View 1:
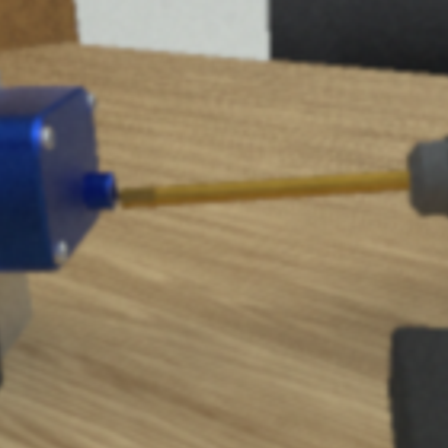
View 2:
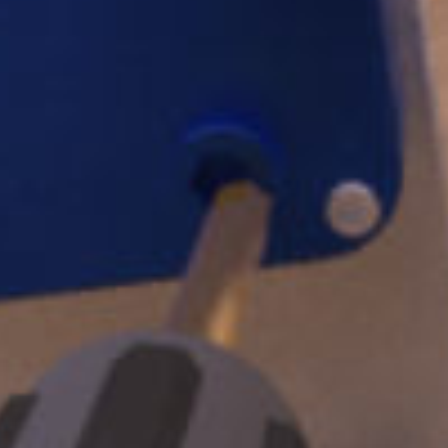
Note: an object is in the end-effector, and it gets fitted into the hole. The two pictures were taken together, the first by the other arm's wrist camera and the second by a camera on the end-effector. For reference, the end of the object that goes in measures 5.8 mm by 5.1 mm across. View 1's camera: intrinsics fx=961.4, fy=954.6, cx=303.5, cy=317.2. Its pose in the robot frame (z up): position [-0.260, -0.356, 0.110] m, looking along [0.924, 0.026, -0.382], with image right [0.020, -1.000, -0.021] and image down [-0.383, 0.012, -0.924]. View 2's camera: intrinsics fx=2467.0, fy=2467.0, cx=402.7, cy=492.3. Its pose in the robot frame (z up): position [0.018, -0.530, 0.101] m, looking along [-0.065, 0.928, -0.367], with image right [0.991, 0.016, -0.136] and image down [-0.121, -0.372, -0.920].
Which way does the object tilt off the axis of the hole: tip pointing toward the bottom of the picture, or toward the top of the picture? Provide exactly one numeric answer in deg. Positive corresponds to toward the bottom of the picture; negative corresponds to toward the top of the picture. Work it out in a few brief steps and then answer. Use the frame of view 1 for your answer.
Tip at (120,198)
50 mm back along its center line: (305,186)
If it were straight, that would be at (306,196)
The difference has a component of 9.1 px toward the top of the picture
At about 3.74 px/mm, that's 9.1 / 3.74 = 2.4 mm
Its tail end leans asin(2.4 / 50) = 3° that way, so its tip points toward the bottom of the picture
Answer: 3
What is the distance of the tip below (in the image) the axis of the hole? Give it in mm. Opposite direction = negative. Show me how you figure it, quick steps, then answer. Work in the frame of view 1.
Tip at (120,198), hole at (113,191)
Gap along the axis ≈ 1.3 mm
Pushed straight in, it lands at (116,198)
Its miss has a component of 7.7 px toward the bottom of the picture
Scale that way ≈ 3.73 px/mm
Offset = 7.7 / 3.73 = 2.1 mm
Answer: 2.1
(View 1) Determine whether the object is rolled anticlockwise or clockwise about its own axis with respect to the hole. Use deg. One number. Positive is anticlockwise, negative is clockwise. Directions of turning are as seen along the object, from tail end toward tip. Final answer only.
8
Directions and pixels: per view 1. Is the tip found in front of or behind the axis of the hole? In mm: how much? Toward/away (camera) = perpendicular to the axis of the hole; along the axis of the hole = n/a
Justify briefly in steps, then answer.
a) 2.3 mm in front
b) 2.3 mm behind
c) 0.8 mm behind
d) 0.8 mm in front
View 1: tip at (120,198), hole at (113,191)
View 2: tip at (242,208), hole at (221,181)
Let g be the gap along the axis, d the offset away from view 1's camera, and s the offset downward in view 1
s ≈ 2.1 mm
In view 1 it looks 1.8 mm out along the axis: 0.98 g + 0.22 d = 1.8
In view 2 it looks 2.7 mm across the axis (right is positive): 0.98 d + 0.21 s = 2.7
Solving: g = 1.3 mm, d = 2.3 mm
Answer: b
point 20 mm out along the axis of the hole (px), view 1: (188,190)
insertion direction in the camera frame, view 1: [-1.00, 0.01, 0.03]
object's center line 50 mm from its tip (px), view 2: (197,351)
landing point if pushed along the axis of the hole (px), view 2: (243,205)
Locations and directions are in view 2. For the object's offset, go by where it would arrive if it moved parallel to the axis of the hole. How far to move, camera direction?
1.6 mm toward the camera.
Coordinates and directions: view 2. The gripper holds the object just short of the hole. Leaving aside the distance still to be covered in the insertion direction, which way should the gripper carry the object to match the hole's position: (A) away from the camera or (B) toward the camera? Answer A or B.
B
